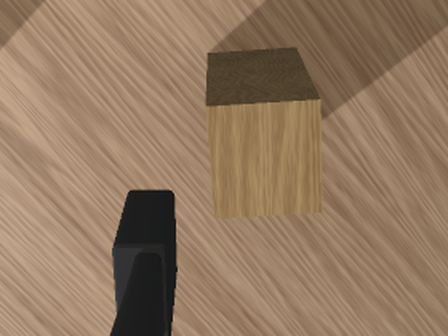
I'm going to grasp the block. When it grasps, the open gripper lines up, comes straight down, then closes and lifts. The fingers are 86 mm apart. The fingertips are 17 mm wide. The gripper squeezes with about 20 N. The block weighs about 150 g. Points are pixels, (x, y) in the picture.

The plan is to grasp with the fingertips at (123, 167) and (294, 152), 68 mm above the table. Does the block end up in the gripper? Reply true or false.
false
